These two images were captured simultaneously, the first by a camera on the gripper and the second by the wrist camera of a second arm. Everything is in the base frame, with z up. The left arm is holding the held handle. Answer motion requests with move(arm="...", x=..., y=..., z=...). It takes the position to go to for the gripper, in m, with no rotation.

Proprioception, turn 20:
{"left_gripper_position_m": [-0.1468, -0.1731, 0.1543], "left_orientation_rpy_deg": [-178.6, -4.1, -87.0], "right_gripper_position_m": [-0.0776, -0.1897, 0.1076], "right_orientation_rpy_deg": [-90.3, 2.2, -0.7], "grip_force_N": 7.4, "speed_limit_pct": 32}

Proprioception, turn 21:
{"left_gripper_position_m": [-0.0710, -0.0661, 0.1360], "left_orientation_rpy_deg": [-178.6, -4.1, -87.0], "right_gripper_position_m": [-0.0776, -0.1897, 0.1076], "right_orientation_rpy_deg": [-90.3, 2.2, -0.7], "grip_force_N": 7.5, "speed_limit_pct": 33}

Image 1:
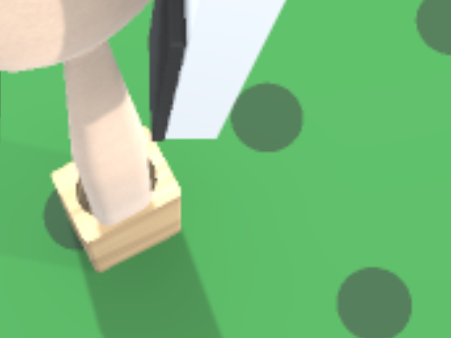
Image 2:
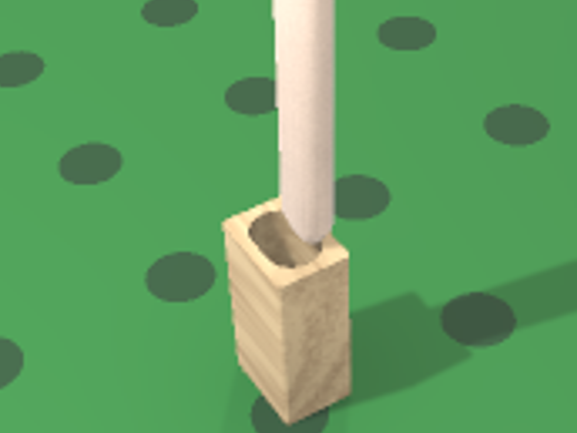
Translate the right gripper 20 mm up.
move(arm="right", x=-0.0776, y=-0.1897, z=0.1276)

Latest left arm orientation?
[-178.6, -4.1, -87.0]
